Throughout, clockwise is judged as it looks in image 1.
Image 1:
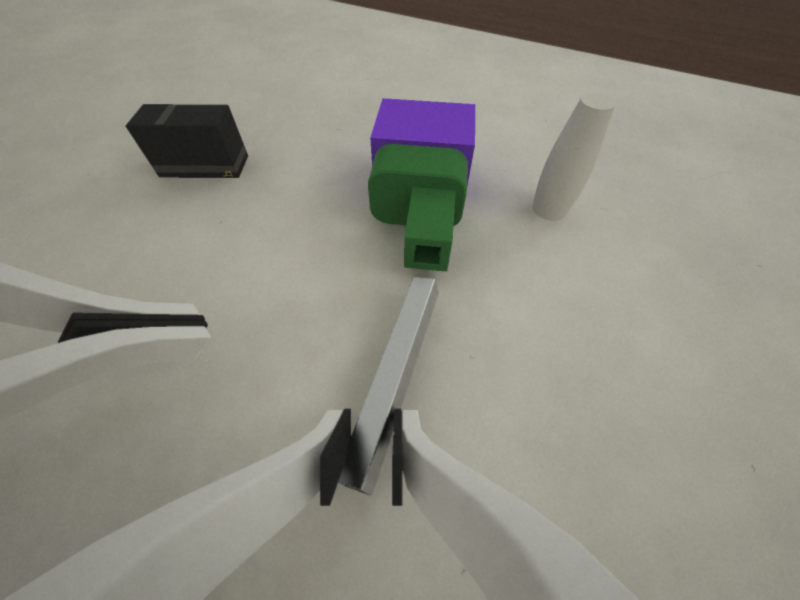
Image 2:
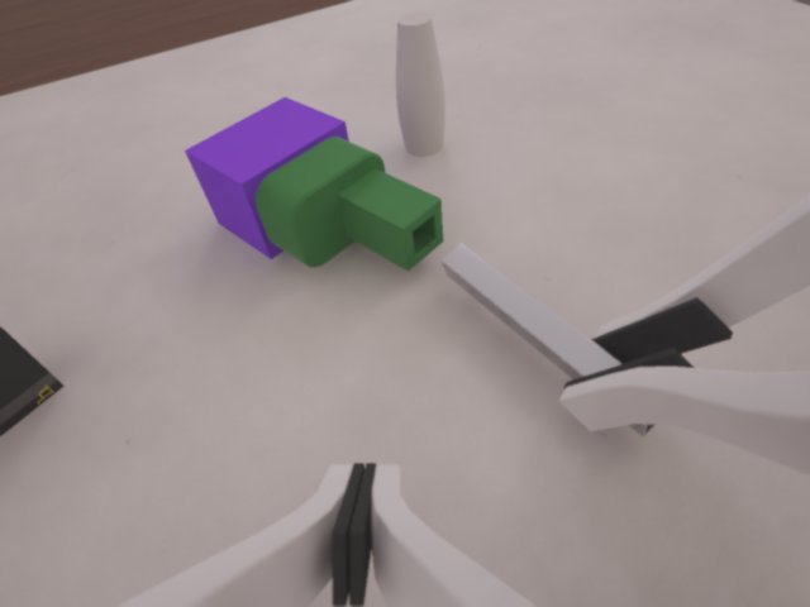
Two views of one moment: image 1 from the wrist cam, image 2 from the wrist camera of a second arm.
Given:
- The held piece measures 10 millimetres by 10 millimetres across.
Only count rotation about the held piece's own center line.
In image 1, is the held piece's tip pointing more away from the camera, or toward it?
away

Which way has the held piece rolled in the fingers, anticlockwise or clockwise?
anticlockwise

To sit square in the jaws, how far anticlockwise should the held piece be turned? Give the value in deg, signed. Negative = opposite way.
-15.1
